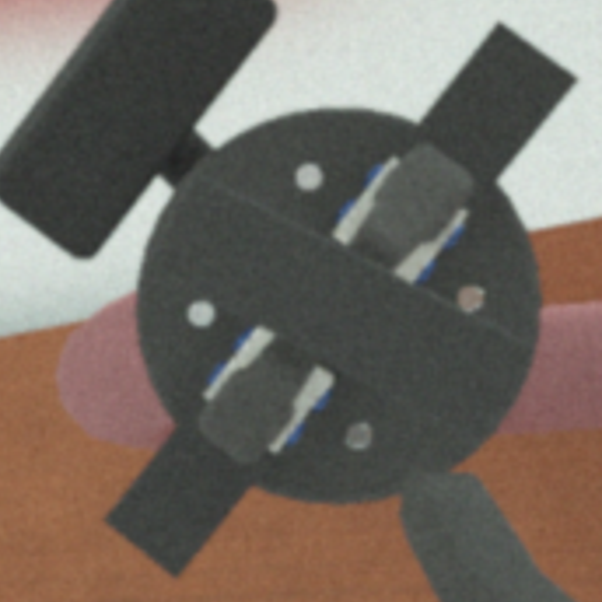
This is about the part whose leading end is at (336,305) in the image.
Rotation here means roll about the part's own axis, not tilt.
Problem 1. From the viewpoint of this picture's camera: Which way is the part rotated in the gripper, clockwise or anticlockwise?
anticlockwise

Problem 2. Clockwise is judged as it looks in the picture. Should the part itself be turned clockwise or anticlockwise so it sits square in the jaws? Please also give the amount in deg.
clockwise, 9.9°

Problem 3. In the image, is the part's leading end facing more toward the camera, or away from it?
toward
